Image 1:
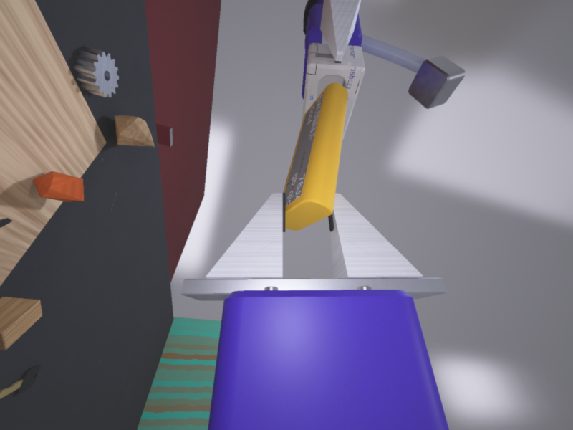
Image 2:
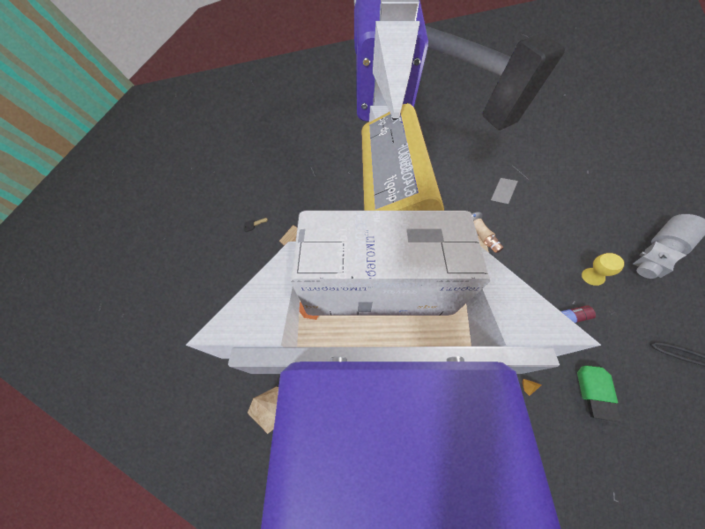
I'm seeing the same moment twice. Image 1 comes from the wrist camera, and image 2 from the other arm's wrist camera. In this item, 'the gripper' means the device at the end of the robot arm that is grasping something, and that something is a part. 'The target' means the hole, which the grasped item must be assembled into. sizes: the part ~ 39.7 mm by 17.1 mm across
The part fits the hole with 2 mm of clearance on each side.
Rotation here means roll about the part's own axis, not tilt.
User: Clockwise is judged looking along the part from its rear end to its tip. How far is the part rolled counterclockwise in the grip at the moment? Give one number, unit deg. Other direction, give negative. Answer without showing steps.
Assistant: -29

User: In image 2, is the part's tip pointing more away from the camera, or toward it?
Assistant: toward

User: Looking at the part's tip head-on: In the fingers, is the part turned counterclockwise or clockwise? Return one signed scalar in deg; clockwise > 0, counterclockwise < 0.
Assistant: -29
